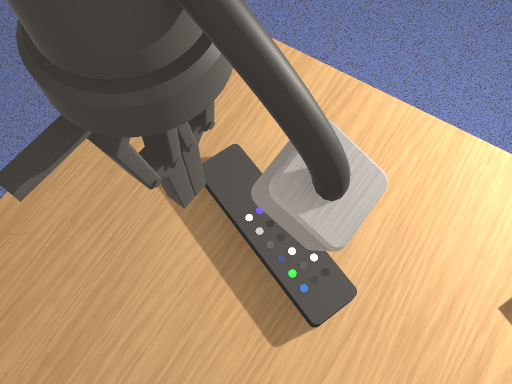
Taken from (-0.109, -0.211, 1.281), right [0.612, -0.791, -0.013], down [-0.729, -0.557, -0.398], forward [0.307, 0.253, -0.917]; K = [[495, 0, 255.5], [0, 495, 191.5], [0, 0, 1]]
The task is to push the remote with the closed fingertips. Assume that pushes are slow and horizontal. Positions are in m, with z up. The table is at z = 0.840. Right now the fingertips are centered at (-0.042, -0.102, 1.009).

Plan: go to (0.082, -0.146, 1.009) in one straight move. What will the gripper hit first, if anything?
Nothing
